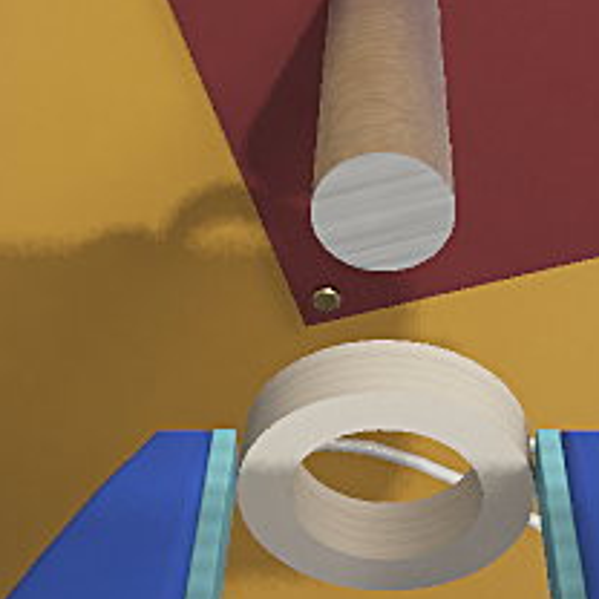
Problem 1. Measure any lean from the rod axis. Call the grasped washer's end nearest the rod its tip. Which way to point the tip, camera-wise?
Away from the camera.
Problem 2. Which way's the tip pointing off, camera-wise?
Toward the camera.
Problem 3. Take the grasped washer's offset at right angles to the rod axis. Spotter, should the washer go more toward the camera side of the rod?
Yes
